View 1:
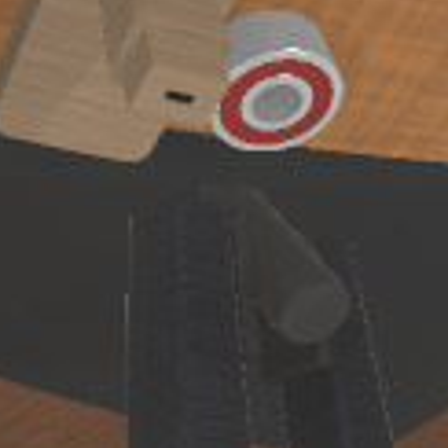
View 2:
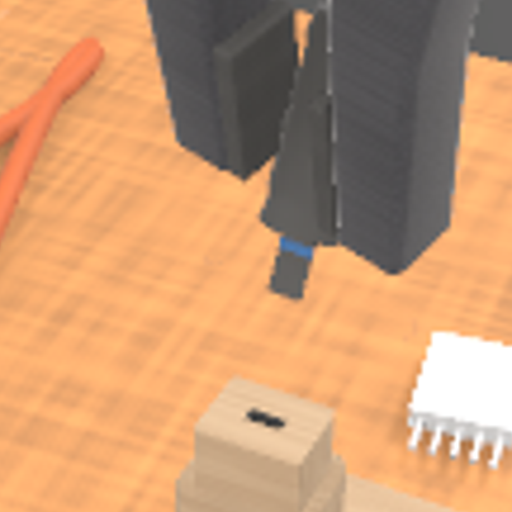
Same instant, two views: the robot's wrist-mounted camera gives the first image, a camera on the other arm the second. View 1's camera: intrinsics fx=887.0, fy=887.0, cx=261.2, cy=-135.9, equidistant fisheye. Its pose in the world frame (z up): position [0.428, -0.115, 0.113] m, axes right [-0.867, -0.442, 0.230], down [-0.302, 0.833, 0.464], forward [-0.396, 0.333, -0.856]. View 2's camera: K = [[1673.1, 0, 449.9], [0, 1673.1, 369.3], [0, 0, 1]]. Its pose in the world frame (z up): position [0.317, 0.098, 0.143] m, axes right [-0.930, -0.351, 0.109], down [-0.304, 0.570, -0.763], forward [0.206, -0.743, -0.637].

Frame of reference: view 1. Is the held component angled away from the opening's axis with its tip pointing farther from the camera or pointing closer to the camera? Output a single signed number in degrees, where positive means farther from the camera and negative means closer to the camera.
16
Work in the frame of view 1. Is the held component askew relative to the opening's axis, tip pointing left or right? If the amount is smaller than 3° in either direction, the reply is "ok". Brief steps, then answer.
Tip at (210, 187)
30 mm back along its center line: (310, 306)
If it were straight, that would be at (259, 368)
The difference has a component of 63.3 px right
At about 8.7 px/mm, that's 63.3 / 8.7 = 7.3 mm
Its tail end leans asin(7.3 / 30) = 14° that way, so its tip points left
=> left
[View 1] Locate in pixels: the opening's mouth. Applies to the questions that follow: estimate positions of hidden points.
(179, 97)
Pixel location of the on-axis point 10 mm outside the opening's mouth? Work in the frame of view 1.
(190, 142)
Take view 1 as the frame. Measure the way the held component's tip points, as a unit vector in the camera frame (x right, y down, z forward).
[-0.42, -0.16, 0.89]
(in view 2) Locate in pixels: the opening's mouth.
(265, 419)
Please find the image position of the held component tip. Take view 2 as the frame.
(284, 295)
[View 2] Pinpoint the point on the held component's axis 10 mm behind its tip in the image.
(307, 210)
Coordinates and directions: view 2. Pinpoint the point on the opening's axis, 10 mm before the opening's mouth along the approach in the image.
(269, 353)
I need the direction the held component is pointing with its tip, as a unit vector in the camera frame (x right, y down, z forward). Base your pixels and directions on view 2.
[-0.28, 0.90, 0.35]
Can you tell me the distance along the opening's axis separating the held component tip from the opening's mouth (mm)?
18.7
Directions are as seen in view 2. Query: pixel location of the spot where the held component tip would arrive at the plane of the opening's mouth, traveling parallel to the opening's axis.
(277, 422)
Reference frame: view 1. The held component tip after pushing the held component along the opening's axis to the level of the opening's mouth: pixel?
(188, 98)
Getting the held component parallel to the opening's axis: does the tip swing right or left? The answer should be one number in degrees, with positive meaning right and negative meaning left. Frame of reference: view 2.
11
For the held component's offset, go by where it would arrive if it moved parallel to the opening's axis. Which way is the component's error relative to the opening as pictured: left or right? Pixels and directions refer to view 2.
Right
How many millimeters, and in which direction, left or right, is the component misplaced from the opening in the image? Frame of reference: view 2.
1.3 mm, right
